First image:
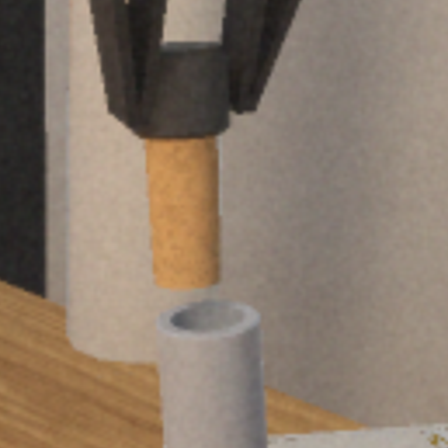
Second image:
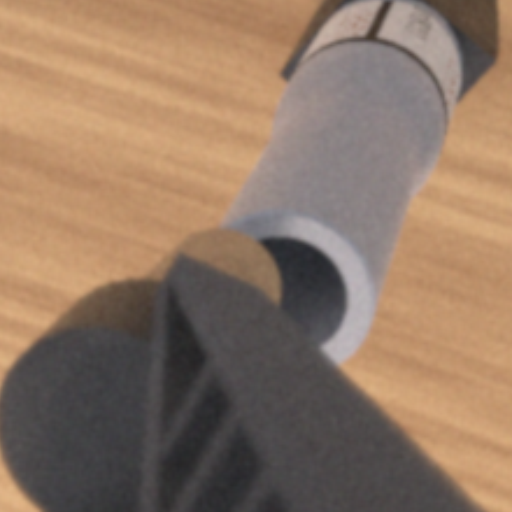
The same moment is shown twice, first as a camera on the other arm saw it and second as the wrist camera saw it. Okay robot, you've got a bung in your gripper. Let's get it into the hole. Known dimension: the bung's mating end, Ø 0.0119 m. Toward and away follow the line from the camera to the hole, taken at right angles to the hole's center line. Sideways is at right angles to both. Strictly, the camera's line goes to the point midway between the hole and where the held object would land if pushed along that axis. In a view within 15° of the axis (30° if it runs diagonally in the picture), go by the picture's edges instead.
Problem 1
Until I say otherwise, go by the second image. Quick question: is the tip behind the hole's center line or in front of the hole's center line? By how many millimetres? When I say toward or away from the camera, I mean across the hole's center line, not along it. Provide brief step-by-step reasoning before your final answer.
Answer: The second image: tip at (221, 285), hole at (283, 296)
The first image: tip at (187, 281), hole at (207, 317)
Let g be the gap along the axis, d the offset away from the second image's camera, and s the offset to the right in the second image
s ≈ -5.7 mm
In the second image it looks 1.4 mm out along the axis: 0.41 g + 0.91 d + 0.04 s = 1.4
In the first image it looks 6.3 mm out along the axis: 0.94 g - 0.2 d - 0.29 s = 6.3
Solving: g = 4.9 mm, d = -0.4 mm
=> In front, 0.4 mm
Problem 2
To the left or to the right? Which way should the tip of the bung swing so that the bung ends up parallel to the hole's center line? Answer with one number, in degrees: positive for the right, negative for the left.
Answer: -4
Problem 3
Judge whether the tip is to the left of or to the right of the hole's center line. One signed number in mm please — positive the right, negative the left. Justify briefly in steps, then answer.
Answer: Tip at (221, 285), hole at (283, 296)
Gap along the axis ≈ 4.9 mm
Pushed straight in, it lands at (231, 267)
Its miss has a component of 59.6 px to the left
Scale that way ≈ 10.49 px/mm
Offset = 59.6 / 10.49 = 5.7 mm
=> -5.7
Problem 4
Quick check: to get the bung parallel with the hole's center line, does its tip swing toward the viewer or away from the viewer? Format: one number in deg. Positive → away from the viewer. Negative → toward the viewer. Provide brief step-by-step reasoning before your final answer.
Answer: If it were straight, the bung would be seen about 25° from end-on
It's seen about 21° from end-on
Its back end leans 25 - 21 = 4° toward the viewer, so its tip points away from the viewer
=> -4
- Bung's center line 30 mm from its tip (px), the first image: (179, 103)
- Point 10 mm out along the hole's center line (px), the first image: (203, 260)
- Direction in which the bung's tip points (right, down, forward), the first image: [0.04, 0.98, 0.17]
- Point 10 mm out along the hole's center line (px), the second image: (264, 338)
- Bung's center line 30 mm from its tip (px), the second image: (132, 395)
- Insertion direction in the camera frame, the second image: [0.25, -0.38, 0.89]
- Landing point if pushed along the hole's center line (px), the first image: (189, 308)
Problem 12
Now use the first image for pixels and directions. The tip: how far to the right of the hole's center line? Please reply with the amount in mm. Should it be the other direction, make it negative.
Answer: -2.9
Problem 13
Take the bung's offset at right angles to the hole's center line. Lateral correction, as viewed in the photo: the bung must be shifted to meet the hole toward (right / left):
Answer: Right
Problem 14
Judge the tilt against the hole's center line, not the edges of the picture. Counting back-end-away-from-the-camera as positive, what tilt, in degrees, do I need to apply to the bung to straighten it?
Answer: -5 degrees
